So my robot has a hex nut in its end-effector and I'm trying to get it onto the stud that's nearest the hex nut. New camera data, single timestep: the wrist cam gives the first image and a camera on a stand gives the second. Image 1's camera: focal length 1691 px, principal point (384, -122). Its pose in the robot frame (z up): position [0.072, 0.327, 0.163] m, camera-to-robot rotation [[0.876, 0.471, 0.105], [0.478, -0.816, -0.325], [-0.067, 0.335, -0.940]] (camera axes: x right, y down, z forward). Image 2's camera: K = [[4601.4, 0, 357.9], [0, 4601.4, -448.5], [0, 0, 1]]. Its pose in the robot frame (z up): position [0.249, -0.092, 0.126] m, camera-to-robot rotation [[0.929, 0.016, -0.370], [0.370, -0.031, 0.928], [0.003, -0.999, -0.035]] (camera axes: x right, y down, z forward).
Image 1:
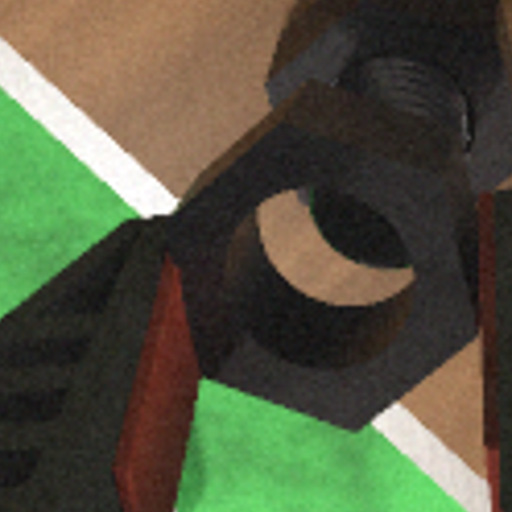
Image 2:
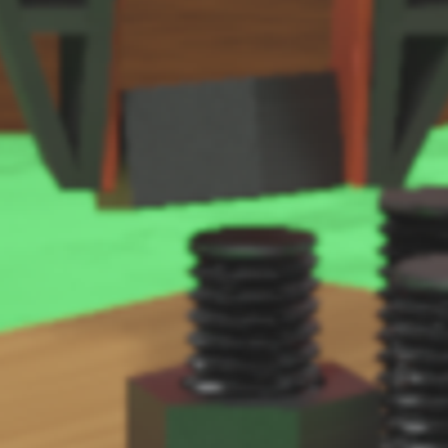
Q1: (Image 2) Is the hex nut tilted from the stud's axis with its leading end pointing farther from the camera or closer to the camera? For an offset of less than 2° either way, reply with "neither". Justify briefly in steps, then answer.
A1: If it were straight, the hex nut would be seen about 80° from end-on
It's seen about 89° from end-on
Its back end leans 89 - 80 = 9° farther from the camera, so its leading end points closer to the camera
Answer: Closer
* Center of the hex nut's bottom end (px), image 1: (345, 222)
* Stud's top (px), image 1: (386, 204)
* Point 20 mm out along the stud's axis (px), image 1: (364, 370)
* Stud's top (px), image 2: (253, 234)
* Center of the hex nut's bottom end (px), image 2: (221, 202)
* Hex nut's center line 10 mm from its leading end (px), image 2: (210, 84)
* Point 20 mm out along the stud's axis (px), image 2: (254, 0)
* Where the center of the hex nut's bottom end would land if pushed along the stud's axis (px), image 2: (221, 235)
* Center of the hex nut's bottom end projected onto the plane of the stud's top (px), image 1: (348, 202)
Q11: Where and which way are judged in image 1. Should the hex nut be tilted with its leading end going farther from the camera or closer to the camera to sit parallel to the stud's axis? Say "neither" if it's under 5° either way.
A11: Closer
